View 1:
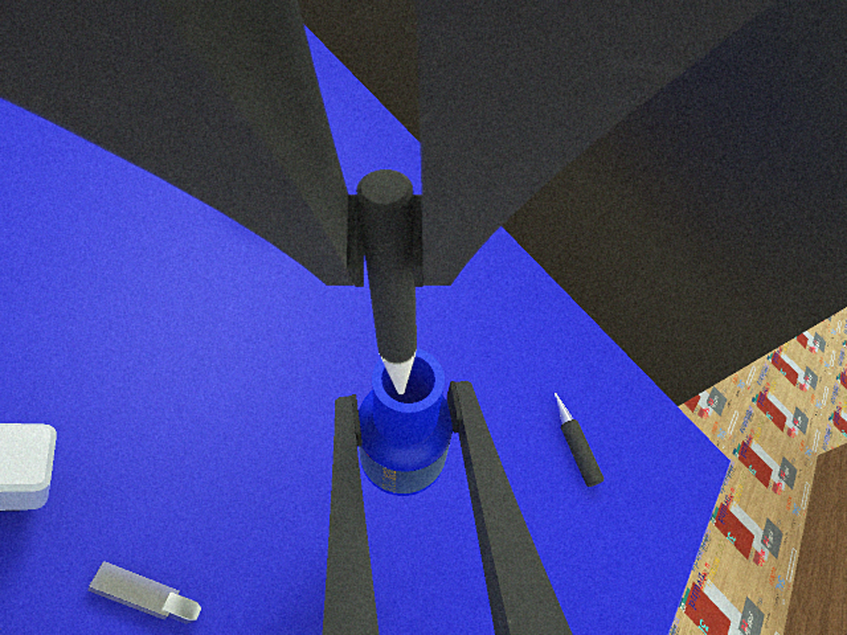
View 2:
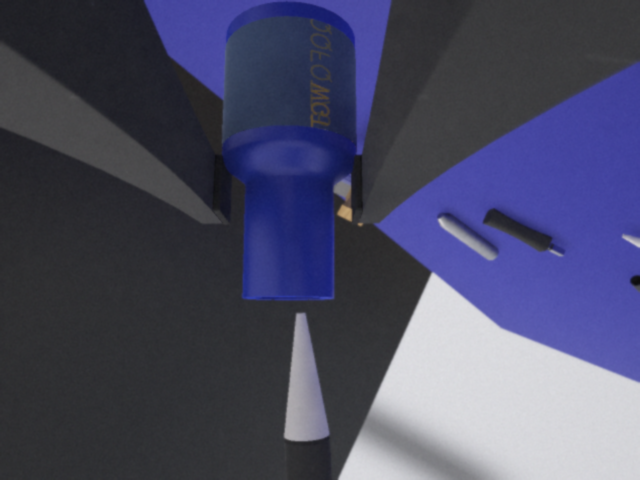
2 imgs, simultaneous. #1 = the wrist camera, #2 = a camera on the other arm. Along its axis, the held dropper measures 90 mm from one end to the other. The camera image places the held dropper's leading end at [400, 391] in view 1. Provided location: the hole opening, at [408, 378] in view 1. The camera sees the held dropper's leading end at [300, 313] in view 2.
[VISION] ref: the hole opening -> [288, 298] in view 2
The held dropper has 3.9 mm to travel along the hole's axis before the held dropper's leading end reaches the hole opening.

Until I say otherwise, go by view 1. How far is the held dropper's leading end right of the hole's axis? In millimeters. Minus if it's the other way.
-2
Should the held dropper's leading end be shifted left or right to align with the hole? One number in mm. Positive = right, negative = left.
2
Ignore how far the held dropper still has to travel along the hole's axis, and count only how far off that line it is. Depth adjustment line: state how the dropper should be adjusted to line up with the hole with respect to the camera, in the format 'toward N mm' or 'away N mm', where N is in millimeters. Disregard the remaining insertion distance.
away 6 mm
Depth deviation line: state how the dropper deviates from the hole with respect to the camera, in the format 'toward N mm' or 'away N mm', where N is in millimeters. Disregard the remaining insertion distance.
toward 6 mm
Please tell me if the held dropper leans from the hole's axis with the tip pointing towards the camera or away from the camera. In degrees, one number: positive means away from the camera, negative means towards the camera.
0.3
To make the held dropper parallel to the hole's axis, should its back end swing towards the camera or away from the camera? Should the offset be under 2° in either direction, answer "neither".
neither
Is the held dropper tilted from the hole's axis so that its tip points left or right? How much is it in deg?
3.2° right
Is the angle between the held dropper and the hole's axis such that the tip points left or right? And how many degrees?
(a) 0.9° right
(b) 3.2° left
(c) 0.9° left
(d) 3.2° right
d
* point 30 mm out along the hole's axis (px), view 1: [411, 331]
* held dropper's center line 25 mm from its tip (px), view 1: [397, 352]
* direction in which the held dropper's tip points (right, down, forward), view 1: [0.00, 0.52, 0.86]
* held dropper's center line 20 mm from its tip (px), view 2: [305, 399]
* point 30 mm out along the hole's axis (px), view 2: [287, 421]
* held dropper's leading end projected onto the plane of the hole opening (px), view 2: [300, 297]
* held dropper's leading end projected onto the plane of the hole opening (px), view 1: [400, 396]
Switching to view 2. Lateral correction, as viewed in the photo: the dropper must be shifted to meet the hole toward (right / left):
Left
